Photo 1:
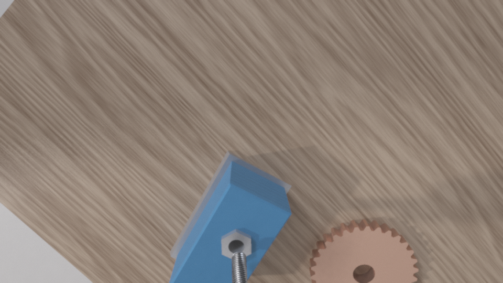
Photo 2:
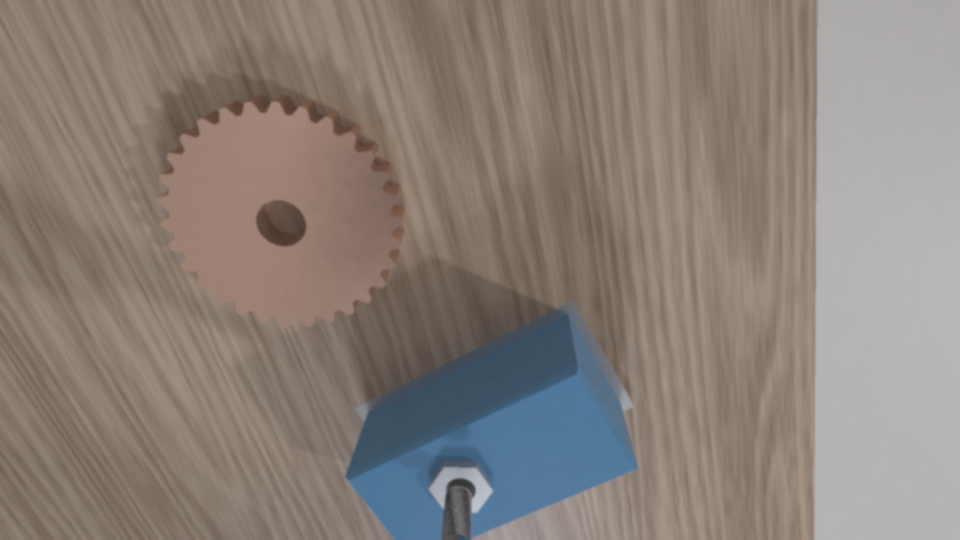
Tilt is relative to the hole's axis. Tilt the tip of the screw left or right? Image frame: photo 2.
Right

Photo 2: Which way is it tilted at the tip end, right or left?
left

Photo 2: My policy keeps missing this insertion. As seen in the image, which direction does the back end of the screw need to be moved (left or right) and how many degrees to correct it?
Left, 1.8 degrees

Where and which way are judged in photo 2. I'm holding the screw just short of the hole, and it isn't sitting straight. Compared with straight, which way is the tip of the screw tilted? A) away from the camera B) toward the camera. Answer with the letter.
A

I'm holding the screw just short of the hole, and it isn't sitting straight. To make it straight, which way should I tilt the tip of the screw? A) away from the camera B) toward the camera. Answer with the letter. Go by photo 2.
B

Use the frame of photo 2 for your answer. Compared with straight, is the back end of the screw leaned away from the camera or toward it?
Toward the camera

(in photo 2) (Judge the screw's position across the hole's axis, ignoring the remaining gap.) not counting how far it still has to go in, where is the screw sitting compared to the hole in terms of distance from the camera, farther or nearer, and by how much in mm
nearer, 2 mm
